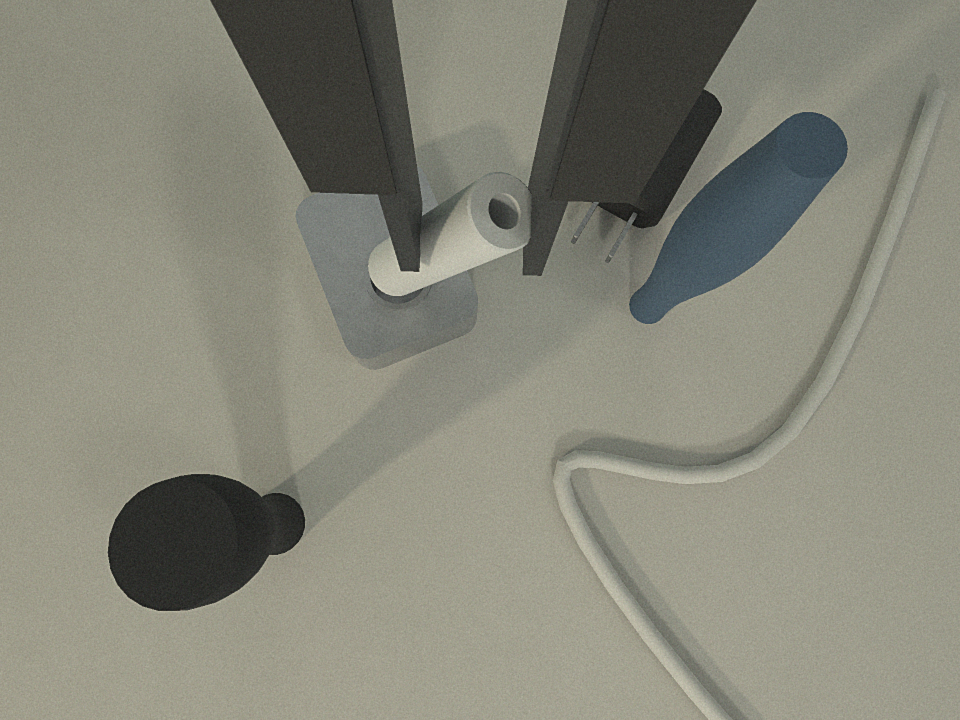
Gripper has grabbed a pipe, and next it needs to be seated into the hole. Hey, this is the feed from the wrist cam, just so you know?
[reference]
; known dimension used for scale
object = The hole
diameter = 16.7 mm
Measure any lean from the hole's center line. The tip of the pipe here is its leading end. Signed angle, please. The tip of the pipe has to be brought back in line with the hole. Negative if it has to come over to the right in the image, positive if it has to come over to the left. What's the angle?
-22.1°

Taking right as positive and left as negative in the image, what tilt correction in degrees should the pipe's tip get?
22.1°

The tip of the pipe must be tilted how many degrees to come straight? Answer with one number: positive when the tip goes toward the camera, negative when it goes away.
+15.0°

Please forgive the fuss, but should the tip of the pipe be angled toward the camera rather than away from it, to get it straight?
Yes
